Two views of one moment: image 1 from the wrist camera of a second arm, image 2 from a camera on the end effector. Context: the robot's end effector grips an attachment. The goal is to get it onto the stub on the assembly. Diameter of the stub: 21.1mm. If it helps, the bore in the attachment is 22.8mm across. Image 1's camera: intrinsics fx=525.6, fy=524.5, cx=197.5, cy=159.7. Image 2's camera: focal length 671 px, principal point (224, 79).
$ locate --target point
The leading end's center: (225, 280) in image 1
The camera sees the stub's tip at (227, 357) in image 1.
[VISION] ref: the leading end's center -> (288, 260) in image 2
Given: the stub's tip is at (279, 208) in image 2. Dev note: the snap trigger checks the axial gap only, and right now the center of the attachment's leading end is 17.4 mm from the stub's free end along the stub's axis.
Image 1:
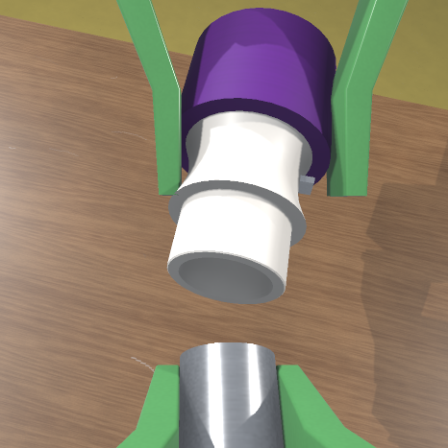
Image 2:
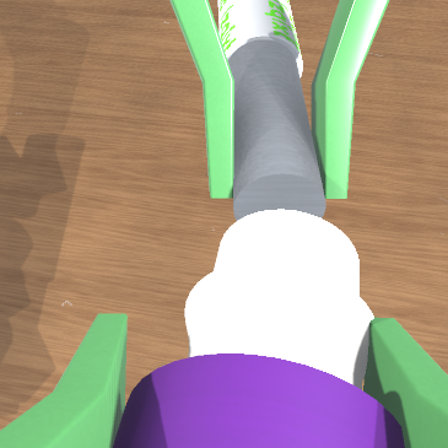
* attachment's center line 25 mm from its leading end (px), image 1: (240, 193)
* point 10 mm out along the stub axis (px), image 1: (225, 314)
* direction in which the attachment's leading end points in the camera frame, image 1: [-0.20, 0.79, -0.58]
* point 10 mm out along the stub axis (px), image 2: (283, 241)
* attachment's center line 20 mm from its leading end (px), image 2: (277, 344)
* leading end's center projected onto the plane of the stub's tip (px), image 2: (280, 199)
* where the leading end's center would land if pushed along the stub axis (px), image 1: (228, 354)
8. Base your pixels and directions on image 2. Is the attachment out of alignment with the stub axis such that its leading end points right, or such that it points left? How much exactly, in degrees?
11.3 degrees right
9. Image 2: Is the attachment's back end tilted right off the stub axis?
no
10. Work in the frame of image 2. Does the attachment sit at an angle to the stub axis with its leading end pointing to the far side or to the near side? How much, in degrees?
3.7 degrees to the far side
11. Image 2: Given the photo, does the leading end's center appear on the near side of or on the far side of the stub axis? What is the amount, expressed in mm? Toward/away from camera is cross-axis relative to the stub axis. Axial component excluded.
2.6 mm to the near side
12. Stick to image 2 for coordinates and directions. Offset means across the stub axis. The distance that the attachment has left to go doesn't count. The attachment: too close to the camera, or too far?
Too close
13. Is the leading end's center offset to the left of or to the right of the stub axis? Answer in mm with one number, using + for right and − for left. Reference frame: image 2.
0.4
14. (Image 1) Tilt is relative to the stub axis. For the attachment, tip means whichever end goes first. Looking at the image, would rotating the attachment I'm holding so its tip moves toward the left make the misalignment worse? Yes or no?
Yes
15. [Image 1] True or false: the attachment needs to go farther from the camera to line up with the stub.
True
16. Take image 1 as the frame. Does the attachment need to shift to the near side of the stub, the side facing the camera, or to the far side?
far
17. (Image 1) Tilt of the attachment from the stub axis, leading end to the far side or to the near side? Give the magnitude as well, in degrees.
0.6 degrees to the far side
